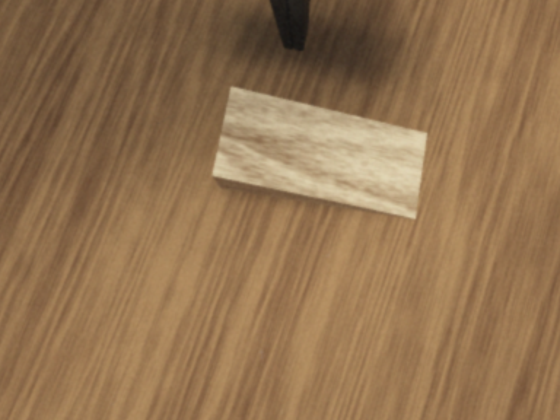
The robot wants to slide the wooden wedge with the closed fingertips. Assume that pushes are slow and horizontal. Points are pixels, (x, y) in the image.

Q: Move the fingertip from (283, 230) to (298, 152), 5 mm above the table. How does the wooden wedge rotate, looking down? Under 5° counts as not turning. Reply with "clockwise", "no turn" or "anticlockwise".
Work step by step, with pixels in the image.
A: In the image, it goes mostly up.
The center of mass is at (298, 152).
The push's line passes through the center of mass.
Pushing up, through the center of mass, slides it with almost no turn.
Answer: no turn
